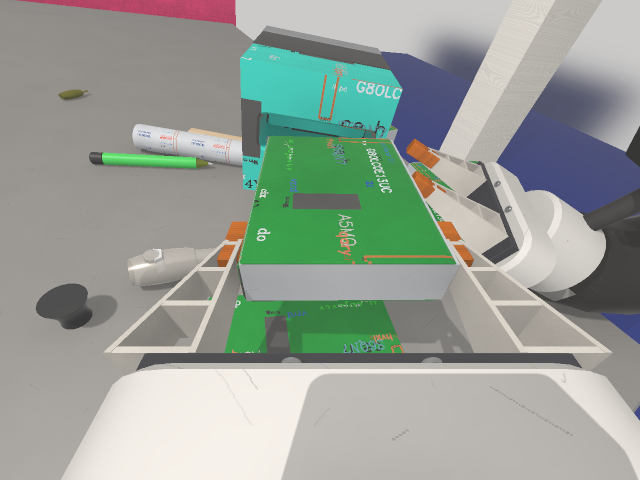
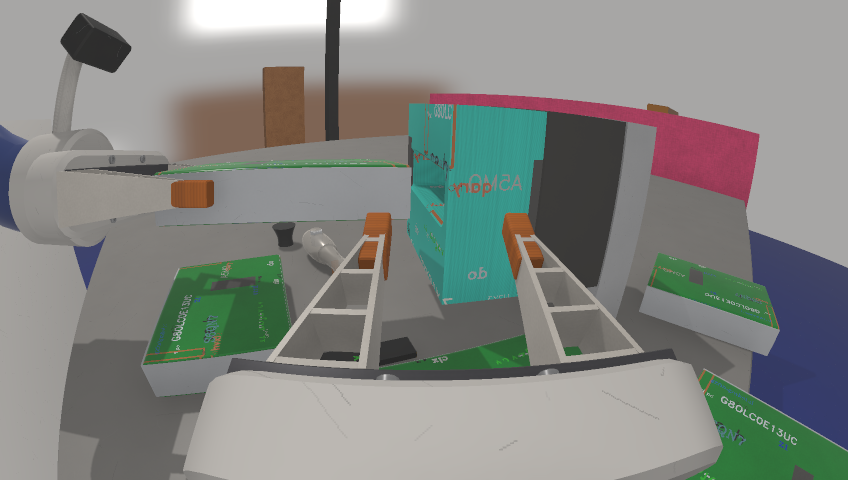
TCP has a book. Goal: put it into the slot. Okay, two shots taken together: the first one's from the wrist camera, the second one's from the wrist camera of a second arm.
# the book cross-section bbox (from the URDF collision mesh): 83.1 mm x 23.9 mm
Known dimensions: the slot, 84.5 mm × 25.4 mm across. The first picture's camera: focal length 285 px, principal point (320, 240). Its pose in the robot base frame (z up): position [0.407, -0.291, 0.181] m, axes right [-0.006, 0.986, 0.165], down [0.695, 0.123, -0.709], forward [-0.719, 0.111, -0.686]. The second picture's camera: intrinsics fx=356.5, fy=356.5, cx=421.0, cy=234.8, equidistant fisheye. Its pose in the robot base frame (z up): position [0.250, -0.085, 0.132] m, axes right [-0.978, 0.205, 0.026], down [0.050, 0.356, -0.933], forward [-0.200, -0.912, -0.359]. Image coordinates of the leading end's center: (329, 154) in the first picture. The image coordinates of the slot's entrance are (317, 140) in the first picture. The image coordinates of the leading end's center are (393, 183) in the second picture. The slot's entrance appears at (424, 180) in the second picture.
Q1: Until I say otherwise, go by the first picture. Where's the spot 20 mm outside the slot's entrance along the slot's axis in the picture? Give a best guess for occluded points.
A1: (316, 153)

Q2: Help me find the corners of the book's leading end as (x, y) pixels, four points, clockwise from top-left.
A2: (267, 136), (391, 139), (385, 170), (270, 167)

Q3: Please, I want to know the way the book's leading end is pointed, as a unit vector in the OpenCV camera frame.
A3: [-0.04, -0.67, 0.74]

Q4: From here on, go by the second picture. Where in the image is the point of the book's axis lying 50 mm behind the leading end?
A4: (299, 184)

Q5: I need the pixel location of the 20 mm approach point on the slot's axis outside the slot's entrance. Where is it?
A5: (389, 181)

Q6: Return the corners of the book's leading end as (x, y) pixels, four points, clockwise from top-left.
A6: (383, 160), (411, 166), (409, 219), (382, 194)

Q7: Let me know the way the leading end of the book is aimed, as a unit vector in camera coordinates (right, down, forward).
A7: [0.97, -0.03, 0.25]

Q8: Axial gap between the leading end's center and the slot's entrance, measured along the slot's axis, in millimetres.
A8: 18 mm

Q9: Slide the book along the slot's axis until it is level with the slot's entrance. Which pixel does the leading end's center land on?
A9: (427, 182)

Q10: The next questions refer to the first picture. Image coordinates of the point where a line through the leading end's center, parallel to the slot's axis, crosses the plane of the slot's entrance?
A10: (328, 142)

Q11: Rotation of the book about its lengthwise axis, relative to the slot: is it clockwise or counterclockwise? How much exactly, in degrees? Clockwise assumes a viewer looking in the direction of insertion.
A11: counterclockwise, 7°

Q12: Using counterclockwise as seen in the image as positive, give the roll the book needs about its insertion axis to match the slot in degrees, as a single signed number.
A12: -7

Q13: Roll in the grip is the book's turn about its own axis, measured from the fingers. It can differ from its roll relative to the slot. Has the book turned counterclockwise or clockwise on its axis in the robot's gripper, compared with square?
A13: clockwise

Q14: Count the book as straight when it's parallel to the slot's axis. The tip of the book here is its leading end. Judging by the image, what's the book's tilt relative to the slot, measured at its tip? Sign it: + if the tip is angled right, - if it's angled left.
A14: -3°

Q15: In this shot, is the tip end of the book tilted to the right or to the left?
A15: It's tilted to the left.

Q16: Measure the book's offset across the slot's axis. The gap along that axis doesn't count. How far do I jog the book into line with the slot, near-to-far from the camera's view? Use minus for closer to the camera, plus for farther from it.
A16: -1 mm

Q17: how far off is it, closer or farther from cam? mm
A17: farther, 1 mm

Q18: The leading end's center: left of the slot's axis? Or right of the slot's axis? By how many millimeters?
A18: right, 9 mm

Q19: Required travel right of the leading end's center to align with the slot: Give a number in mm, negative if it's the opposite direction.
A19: -9

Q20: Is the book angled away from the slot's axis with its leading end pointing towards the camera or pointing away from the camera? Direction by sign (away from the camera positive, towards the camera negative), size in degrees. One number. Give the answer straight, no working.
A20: 2

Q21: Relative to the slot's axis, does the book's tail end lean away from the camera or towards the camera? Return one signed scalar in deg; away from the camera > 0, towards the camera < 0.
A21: -2

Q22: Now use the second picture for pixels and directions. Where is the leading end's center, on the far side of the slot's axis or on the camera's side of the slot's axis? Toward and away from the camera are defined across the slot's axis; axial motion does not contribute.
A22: camera's side

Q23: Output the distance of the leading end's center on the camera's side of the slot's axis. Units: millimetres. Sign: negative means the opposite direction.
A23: 9
